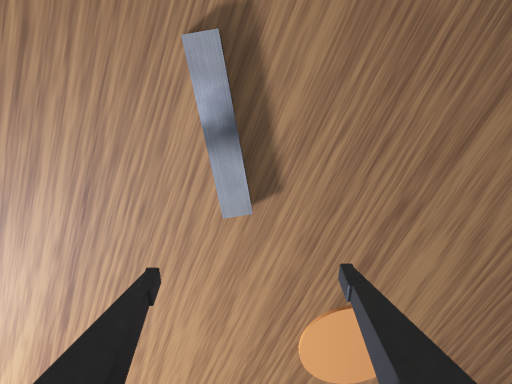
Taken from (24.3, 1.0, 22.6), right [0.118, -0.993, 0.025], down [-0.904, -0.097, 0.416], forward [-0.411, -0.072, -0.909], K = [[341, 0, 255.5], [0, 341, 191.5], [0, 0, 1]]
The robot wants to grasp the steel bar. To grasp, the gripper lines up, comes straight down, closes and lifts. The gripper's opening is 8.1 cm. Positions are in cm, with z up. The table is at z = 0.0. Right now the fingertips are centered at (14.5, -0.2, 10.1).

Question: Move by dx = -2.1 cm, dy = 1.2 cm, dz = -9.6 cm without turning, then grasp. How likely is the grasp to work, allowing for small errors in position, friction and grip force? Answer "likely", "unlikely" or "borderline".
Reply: borderline

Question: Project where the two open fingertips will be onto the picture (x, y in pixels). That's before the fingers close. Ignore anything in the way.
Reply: (174, 212) and (285, 210)
